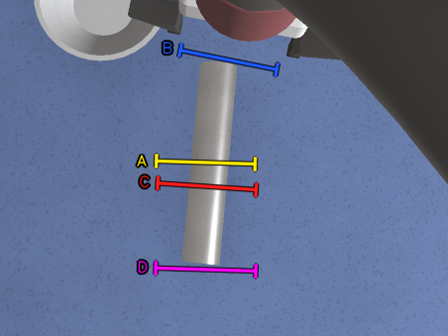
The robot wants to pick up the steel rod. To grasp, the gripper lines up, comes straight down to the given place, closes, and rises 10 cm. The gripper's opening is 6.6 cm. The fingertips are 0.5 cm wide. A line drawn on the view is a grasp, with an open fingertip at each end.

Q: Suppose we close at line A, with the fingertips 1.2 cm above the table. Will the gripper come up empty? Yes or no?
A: No
